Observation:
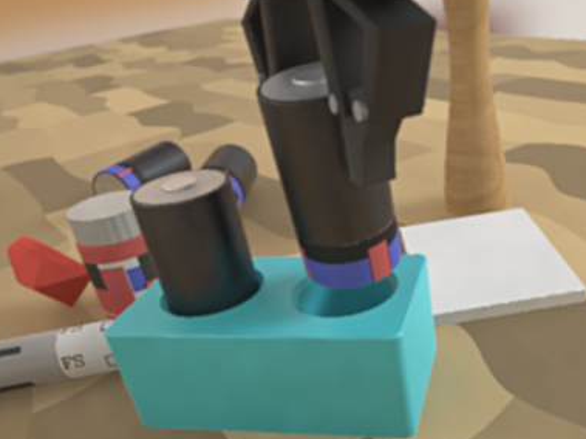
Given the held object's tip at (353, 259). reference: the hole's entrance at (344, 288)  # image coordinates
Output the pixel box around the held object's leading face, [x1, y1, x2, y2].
[306, 233, 401, 289]
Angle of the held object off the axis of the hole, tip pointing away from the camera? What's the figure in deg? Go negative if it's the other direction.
7.1
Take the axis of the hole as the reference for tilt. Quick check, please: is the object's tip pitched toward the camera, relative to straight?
No
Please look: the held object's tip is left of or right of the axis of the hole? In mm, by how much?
4.8 mm right
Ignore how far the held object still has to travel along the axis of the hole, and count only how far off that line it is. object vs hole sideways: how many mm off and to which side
4.8 mm, right
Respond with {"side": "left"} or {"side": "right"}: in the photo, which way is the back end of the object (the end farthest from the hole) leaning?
{"side": "left"}
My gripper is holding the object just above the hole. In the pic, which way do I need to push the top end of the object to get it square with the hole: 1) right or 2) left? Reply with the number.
1
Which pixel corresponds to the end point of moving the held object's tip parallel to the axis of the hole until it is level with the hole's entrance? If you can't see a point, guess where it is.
(357, 284)
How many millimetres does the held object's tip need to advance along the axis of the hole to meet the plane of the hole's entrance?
9.5 mm
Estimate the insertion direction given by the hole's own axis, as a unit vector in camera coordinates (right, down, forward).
[0.11, 0.84, 0.53]
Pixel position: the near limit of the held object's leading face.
(359, 287)
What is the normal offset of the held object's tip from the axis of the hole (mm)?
5.0
